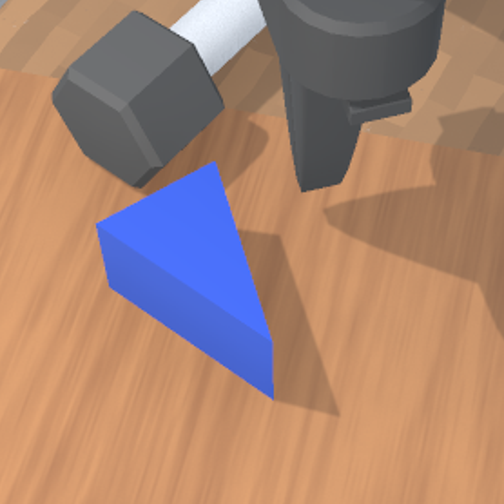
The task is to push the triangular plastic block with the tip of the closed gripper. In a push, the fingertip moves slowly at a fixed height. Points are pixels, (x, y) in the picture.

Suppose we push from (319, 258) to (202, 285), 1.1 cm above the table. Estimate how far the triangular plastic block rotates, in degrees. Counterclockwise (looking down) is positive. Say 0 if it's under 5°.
0
